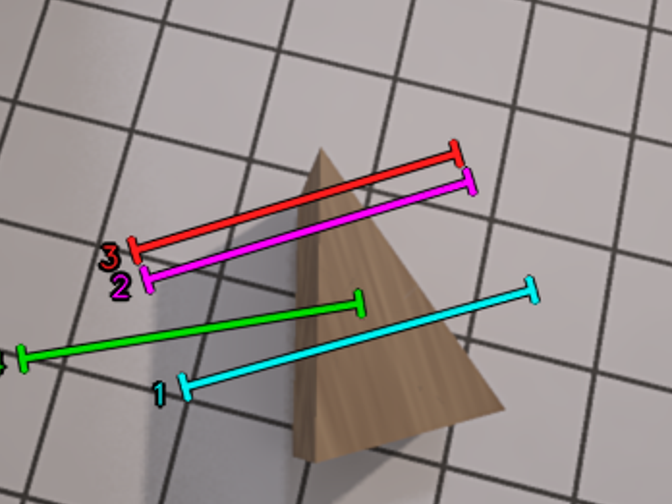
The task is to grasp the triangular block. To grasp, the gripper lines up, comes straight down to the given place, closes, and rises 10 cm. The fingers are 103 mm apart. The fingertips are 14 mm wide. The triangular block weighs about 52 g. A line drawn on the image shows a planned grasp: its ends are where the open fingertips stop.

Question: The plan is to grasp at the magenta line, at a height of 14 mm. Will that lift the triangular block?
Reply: Yes.
